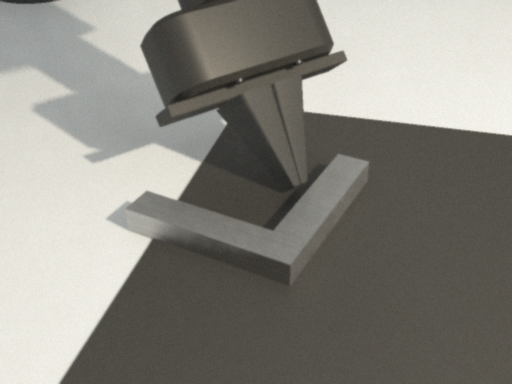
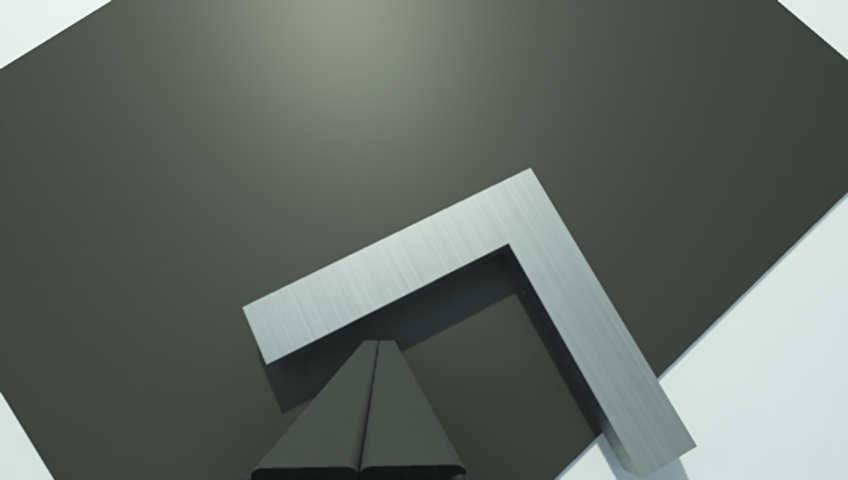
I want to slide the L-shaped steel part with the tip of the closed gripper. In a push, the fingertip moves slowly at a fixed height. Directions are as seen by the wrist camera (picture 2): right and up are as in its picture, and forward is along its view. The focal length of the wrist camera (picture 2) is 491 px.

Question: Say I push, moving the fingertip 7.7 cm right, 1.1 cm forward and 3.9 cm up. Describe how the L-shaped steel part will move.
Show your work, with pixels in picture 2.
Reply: The push goes from (380, 355) to (643, 216).
In picture 2, it goes mostly right.
The center of mass is at (484, 297).
The push's line passes through the center of mass.
Pushing right, through the center of mass, slides it with almost no turn.
Answer: It slides along with almost no turn.
